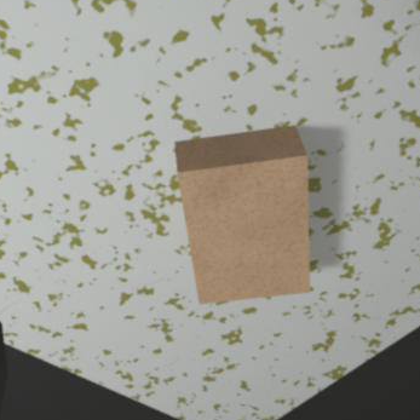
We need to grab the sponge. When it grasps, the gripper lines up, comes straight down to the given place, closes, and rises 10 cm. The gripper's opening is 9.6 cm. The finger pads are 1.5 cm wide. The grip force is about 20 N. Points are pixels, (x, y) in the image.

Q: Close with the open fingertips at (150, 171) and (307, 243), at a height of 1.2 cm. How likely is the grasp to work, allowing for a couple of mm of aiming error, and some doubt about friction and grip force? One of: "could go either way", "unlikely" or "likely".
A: unlikely
